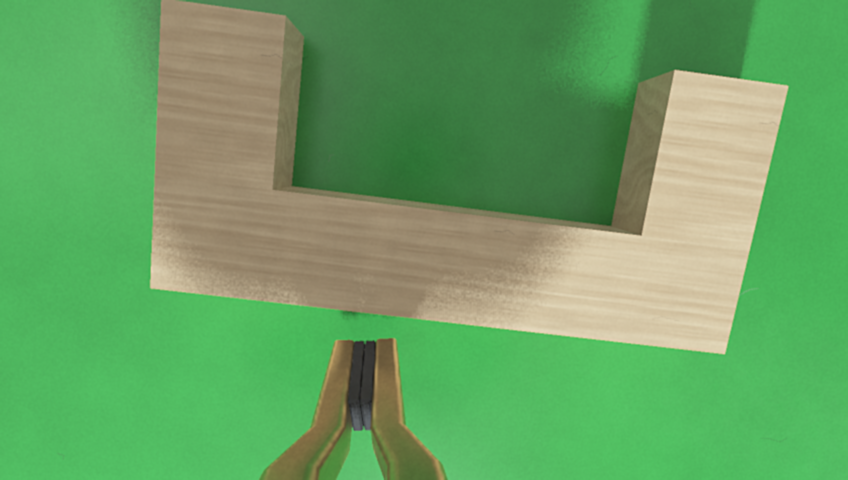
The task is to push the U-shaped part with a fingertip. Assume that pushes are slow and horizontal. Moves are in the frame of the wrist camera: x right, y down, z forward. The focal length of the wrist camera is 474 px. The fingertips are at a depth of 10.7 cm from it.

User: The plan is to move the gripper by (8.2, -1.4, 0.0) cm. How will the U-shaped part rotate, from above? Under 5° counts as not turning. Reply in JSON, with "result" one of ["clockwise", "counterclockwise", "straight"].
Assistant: {"result": "counterclockwise"}
